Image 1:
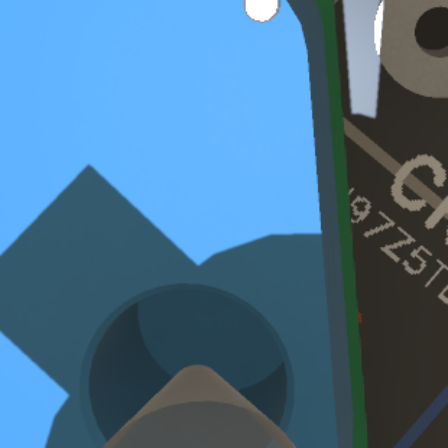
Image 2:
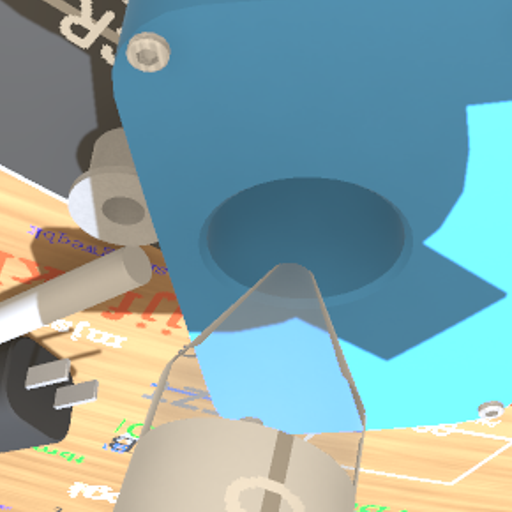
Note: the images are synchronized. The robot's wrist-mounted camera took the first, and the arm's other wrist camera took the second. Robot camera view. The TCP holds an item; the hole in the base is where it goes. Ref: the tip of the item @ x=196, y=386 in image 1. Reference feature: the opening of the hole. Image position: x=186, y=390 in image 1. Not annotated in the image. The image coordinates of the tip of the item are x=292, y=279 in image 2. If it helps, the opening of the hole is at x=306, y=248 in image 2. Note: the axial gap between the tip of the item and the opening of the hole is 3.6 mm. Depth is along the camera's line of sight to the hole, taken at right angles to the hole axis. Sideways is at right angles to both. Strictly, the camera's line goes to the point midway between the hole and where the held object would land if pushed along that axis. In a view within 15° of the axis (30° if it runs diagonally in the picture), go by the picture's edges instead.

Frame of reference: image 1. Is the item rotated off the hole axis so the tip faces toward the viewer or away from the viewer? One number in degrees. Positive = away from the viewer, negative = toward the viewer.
-5
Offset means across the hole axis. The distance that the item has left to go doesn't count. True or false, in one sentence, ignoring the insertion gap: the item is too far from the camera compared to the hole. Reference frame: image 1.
False, it is not too far from the camera.
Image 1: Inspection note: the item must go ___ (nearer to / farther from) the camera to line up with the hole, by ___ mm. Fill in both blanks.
Farther from, 3 mm
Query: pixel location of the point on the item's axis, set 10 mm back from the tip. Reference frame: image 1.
x=195, y=433
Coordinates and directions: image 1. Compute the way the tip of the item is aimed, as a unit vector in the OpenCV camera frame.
[-0.15, -0.20, 0.97]
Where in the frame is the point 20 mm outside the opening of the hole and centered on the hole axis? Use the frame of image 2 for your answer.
x=308, y=375
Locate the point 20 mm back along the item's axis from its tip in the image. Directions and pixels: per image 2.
x=264, y=393
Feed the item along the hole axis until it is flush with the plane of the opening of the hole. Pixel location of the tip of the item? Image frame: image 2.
x=292, y=258
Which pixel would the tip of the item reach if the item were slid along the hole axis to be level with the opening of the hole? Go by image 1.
x=200, y=374
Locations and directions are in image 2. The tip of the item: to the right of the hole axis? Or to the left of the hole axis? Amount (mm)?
2 mm left
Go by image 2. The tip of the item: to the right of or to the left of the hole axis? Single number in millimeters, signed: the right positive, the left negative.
-2
